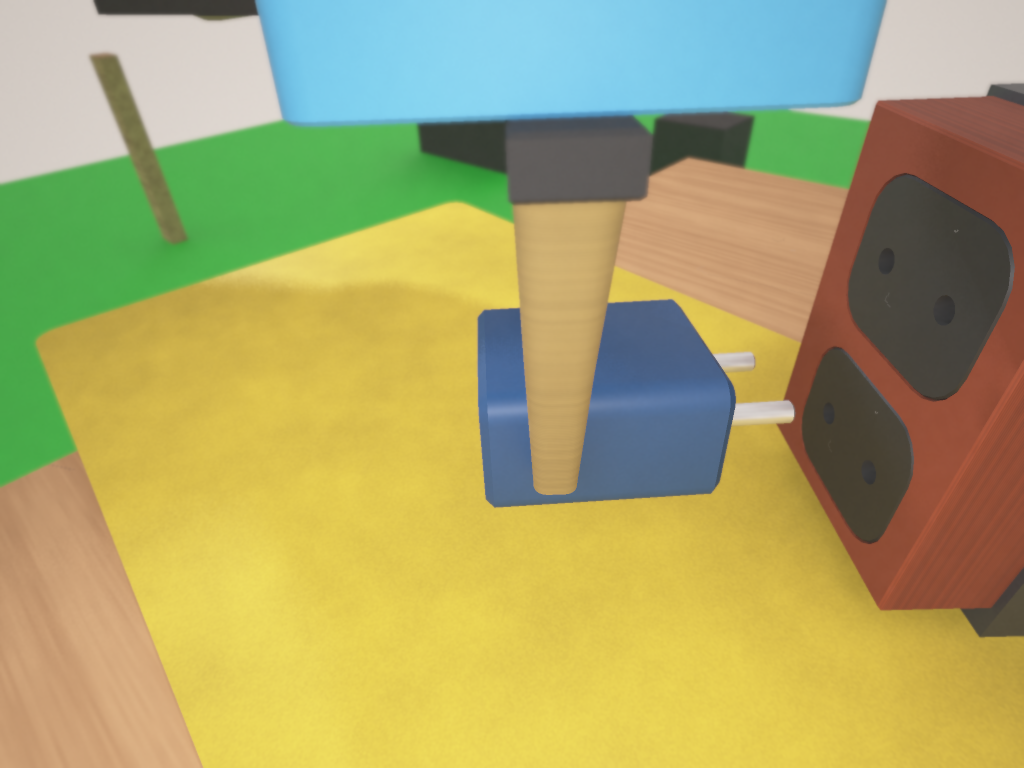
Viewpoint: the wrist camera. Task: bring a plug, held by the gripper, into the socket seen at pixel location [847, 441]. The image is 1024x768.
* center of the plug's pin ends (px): (770, 384)
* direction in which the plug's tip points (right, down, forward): [1.00, -0.06, 0.02]
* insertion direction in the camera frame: [1.00, -0.03, -0.01]
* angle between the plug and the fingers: 90.2 deg
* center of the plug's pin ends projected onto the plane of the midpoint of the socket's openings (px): (866, 382)
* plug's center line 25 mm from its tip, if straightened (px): (649, 388)

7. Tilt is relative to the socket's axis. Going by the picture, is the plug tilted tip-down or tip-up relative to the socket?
tip-up

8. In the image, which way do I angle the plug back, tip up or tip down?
Tip down

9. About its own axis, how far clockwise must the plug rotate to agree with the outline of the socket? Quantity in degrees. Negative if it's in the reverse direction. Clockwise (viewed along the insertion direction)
4.0

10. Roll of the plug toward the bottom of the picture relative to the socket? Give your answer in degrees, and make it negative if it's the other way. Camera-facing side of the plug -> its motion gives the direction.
-4.0

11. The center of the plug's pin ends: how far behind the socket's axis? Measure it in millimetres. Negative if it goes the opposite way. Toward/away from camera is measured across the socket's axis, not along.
-9

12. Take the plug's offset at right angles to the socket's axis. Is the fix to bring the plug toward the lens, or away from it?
Away from the lens, 9 mm.

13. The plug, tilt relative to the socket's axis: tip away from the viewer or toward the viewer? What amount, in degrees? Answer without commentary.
2.2 deg away

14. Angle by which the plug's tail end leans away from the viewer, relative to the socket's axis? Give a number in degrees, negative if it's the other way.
-2.2
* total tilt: 2.8 deg
